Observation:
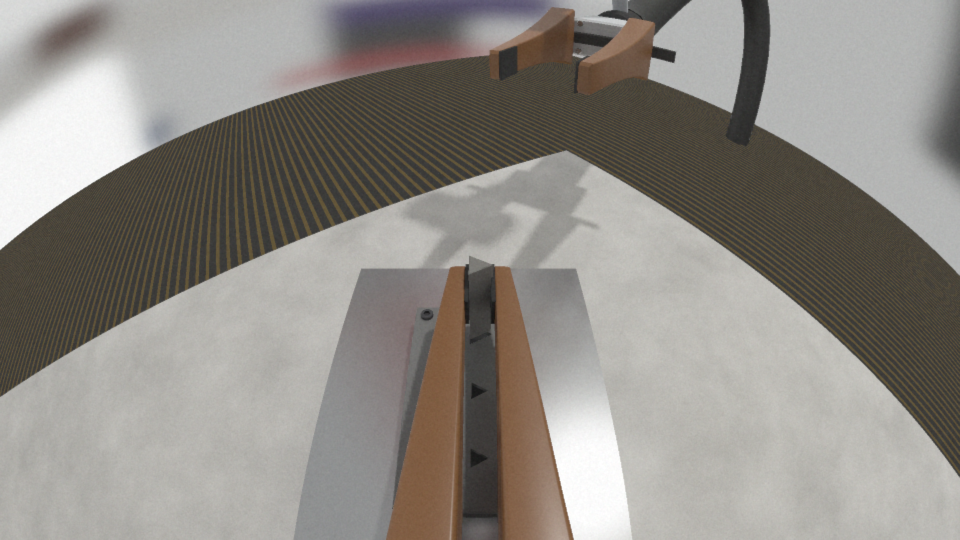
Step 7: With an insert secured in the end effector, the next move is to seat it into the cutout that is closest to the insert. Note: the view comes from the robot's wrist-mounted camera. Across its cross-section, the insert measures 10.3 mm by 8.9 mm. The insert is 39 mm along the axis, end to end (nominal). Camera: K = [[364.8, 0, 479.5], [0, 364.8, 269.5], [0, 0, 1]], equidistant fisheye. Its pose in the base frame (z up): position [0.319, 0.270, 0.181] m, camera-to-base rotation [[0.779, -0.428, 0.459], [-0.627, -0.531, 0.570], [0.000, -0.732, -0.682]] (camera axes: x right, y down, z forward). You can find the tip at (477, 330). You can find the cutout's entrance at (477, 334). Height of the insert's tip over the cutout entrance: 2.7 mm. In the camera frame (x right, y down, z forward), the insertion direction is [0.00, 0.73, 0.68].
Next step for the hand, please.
It's lined up and straight, so slide it straight in.
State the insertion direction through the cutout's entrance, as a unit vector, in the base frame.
[0.00, 0.00, -1.00]
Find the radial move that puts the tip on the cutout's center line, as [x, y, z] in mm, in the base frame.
[0.0, 0.0, 0.0]
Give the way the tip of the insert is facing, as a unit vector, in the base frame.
[0.00, 0.00, -1.00]
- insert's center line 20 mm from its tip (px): (477, 300)
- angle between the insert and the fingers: 95°
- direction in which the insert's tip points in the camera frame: [0.00, 0.73, 0.68]
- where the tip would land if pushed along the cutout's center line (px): (477, 334)
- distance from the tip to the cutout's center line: 0.1 mm
